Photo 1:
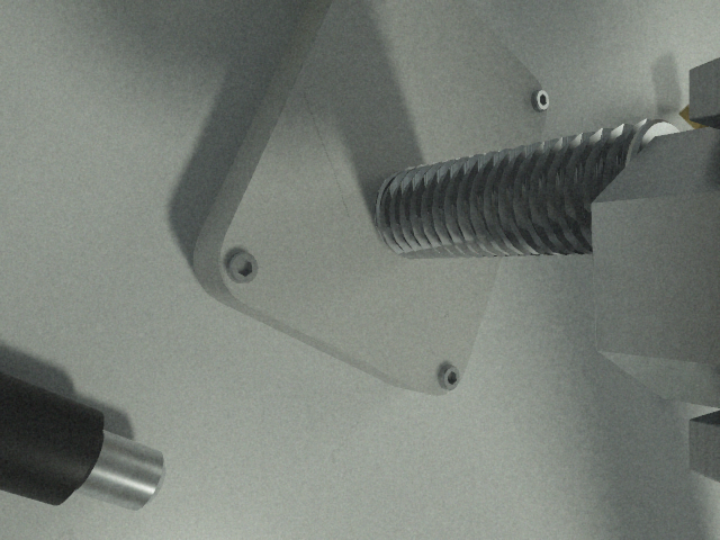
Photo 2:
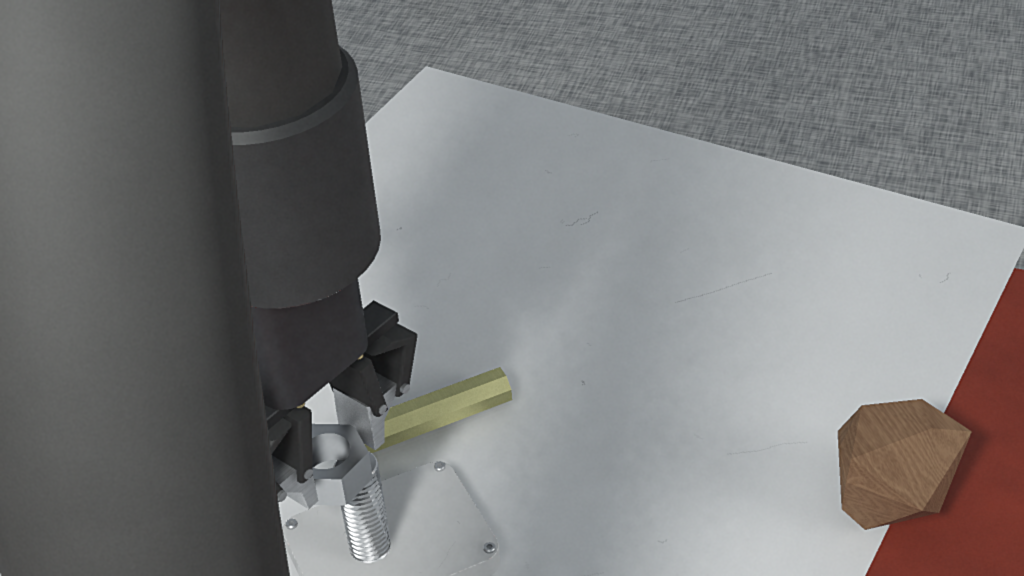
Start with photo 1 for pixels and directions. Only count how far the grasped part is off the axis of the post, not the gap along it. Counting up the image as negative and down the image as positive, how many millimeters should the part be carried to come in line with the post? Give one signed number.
-12 mm
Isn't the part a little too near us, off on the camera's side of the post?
Yes
